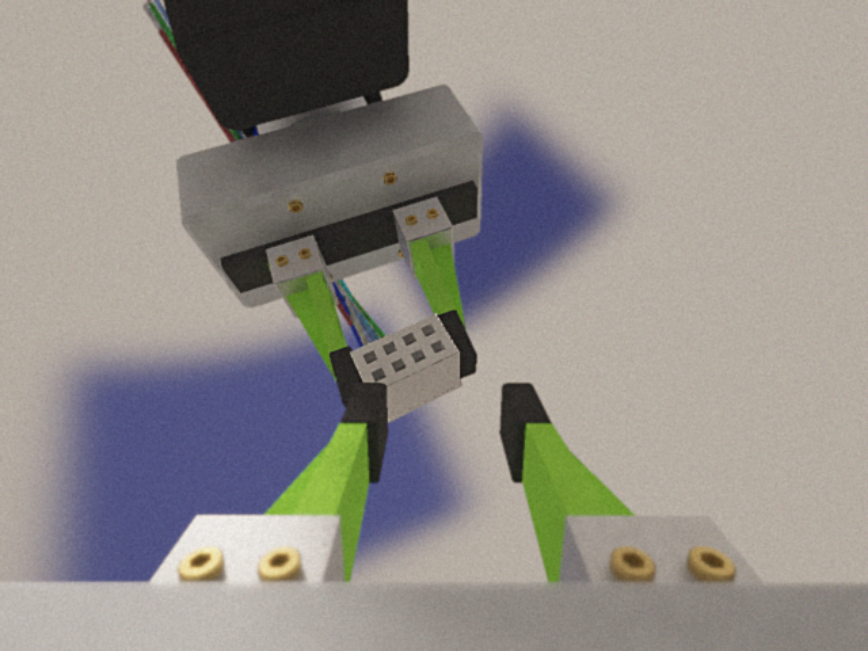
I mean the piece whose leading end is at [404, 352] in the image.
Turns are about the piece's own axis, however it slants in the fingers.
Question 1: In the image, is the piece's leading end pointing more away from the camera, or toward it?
toward

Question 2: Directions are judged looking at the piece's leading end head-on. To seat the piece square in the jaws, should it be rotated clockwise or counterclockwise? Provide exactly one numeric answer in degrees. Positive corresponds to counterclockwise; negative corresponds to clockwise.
-6.4
